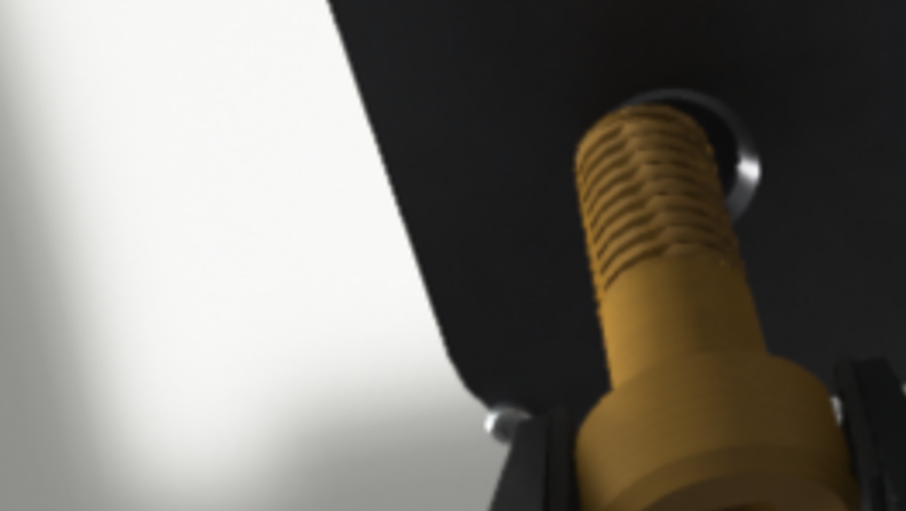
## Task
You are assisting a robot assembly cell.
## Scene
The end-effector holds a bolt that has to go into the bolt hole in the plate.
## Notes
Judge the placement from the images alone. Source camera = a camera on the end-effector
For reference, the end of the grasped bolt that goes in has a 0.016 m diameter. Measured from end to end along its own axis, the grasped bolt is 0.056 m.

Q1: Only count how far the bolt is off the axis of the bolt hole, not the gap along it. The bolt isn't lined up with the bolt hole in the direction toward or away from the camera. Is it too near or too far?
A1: Too near
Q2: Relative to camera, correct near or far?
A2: Far
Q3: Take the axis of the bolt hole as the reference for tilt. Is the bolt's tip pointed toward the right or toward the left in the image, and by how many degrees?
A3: Toward the left, 5°
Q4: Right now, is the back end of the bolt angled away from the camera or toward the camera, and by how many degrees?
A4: Away from the camera, 12 degrees
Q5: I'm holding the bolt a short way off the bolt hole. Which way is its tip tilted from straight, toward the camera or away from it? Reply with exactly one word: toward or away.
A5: toward
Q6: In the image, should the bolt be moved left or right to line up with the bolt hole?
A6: Right
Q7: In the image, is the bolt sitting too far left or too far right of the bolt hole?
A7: Left
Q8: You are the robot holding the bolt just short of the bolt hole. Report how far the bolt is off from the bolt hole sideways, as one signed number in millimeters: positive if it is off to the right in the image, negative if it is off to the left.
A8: -3.1 mm
